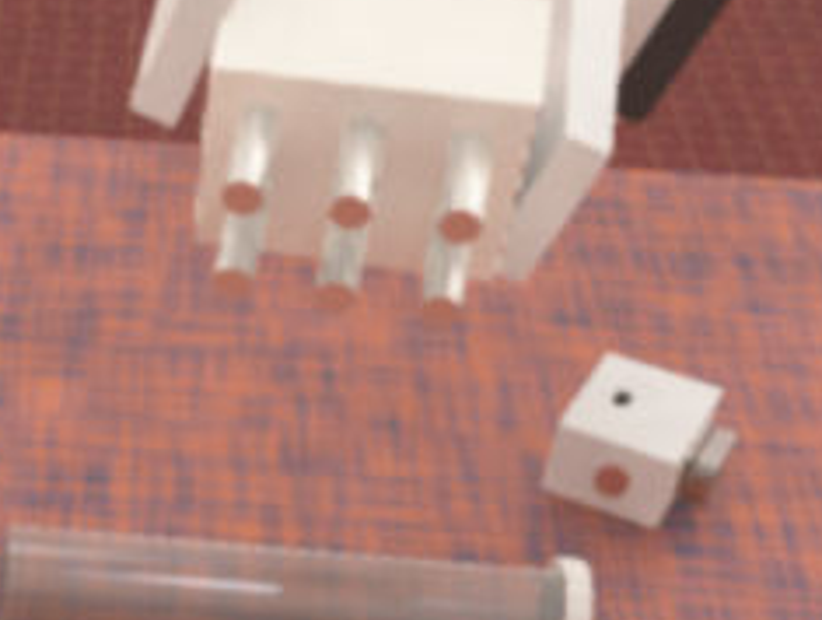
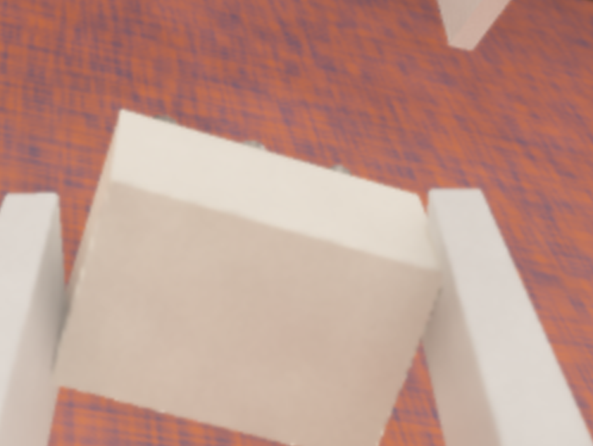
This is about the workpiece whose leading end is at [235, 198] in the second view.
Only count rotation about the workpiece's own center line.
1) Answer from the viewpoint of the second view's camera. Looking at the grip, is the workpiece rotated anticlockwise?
no
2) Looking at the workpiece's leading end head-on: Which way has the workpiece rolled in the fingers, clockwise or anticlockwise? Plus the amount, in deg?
18° anticlockwise
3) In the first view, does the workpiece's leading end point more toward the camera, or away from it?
toward
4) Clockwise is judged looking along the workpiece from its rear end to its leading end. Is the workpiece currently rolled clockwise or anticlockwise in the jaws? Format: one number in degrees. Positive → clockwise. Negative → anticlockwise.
18
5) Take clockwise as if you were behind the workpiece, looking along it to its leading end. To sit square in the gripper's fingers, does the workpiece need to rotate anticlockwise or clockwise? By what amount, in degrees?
18° anticlockwise
